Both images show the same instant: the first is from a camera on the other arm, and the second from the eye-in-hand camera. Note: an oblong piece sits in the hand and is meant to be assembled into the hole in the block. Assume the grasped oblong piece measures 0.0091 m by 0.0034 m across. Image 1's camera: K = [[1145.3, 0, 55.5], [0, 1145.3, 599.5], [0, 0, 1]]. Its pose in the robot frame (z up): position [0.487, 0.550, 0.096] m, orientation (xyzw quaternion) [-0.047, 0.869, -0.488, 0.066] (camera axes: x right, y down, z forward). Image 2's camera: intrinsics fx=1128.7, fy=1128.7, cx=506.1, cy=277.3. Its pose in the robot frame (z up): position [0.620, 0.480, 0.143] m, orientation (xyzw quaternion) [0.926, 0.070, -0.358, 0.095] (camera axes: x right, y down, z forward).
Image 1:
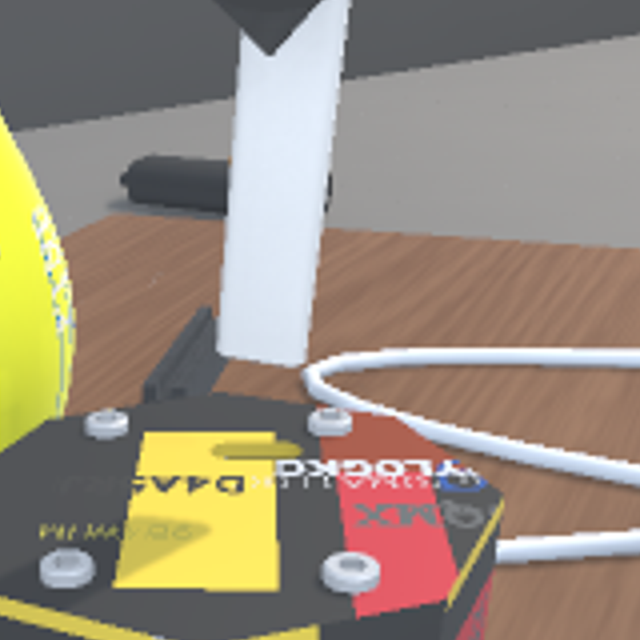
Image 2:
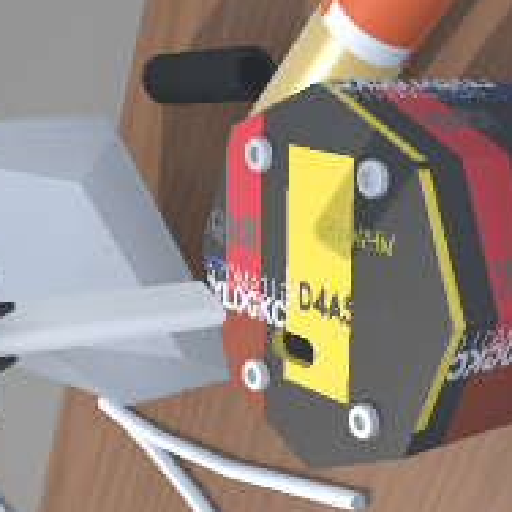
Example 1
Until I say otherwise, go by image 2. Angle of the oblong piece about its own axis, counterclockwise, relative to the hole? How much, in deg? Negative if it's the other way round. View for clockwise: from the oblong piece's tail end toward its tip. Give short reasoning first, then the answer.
Across its tip, its midline runs from x=209, y=312 to x=213, y=292
Matched to the hole, that would run from x=211, y=314 to x=211, y=290
So it's rolled about 18° clockwise
Answer: -18
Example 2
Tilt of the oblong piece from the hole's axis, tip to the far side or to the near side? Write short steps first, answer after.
If it were straight, the oblong piece would be seen about 58° from end-on
It's seen about 62° from end-on
Its tail end leans 62 - 58 = 4° to the far side, so its tip points to the near side
Answer: near side
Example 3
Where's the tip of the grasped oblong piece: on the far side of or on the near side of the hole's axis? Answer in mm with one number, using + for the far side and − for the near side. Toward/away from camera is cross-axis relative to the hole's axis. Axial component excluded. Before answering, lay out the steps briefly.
Image 2: tip at x=211, y=302, hole at x=293, y=348
Image 1: tip at x=260, y=357, hole at x=255, y=450
Let g be the gap along the axis, d the offset away from image 2's camera, and s the offset downward in image 2
s ≈ -8.8 mm
In image 2 it looks 9.8 mm out along the axis: 0.82 g + 0.58 d + 0.02 s = 9.8
In image 1 it looks 0.2 mm across the axis (right is positive): 0.94 d - 0.34 s = 0.2
Solving: g = 14.3 mm, d = -3.0 mm
Answer: -3.0
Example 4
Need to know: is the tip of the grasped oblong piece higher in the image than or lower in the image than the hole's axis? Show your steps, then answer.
Tip at x=211, y=302, hole at x=293, y=348
Gap along the axis ≈ 14.3 mm
Pushed straight in, it lands at x=293, y=289
Its miss has a component of 58.1 px toward the top of the picture
Scale that way ≈ 6.59 px/mm
Offset = 58.1 / 6.59 = 8.8 mm
Answer: higher
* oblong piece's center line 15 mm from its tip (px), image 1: x=275, y=203
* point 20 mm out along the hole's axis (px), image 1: x=260, y=274
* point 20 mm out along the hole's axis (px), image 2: x=176, y=372
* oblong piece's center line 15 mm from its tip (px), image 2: x=109, y=315
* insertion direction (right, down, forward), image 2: [0.68, -0.13, 0.72]
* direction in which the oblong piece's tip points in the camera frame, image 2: [0.73, -0.10, 0.68]
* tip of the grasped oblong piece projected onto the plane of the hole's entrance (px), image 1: x=256, y=486
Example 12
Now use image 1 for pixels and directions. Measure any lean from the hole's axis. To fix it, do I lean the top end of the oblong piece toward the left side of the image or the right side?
Left side
